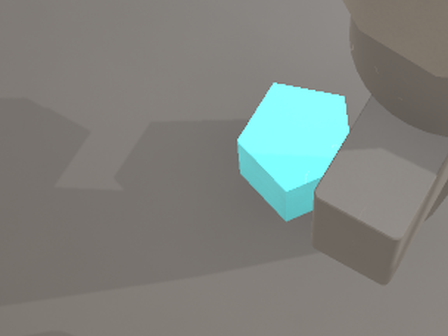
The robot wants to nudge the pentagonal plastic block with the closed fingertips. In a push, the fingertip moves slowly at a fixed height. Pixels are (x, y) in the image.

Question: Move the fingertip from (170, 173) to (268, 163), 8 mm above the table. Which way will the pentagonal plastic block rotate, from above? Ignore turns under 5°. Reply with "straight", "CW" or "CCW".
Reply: straight

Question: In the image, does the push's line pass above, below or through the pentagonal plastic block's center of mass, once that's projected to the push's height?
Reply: Through it

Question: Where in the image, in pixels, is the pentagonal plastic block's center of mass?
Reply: (298, 151)
